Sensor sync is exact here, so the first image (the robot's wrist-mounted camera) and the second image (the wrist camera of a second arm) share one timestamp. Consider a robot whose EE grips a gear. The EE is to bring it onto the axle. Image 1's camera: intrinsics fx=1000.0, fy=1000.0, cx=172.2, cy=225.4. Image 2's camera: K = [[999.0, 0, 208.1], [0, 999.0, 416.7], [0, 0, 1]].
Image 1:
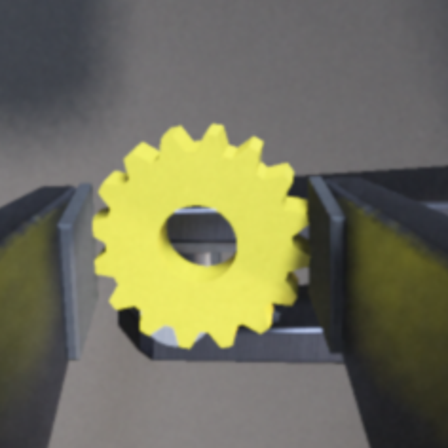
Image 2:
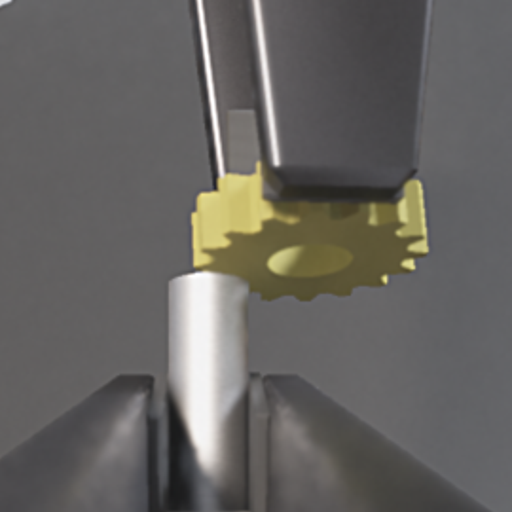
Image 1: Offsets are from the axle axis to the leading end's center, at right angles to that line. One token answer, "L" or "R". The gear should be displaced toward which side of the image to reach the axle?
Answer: L
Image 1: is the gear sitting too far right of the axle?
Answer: yes
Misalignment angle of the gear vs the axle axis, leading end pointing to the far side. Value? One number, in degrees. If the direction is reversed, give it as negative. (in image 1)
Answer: -2
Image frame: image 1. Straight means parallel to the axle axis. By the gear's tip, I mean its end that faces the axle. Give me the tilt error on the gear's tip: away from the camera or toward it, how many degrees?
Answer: Toward the camera, 2°
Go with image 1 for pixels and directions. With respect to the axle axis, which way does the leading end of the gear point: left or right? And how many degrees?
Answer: 8 degrees right
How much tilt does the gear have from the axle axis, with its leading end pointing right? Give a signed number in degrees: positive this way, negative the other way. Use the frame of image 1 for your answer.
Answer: +8
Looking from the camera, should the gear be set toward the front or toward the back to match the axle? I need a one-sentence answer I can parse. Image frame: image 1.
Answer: It should be set toward the back.
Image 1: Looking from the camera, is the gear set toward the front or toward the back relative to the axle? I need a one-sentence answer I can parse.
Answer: It is set toward the front.
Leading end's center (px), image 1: (204, 229)
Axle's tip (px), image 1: (176, 311)
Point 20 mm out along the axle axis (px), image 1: (174, 360)
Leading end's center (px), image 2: (310, 261)
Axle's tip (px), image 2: (208, 283)
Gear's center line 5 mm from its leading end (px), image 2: (307, 227)
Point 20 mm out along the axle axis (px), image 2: (208, 144)
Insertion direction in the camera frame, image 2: [0.00, 0.99, -0.10]
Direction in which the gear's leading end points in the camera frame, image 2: [0.04, 0.97, -0.24]
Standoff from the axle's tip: 2 mm
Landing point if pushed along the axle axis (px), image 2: (310, 278)
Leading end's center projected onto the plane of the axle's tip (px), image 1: (204, 225)
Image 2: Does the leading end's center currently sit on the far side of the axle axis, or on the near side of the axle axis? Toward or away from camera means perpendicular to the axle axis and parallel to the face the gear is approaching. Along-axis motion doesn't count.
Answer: Near side
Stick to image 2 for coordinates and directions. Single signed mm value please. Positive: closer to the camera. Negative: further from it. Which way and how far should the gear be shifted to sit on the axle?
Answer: -2
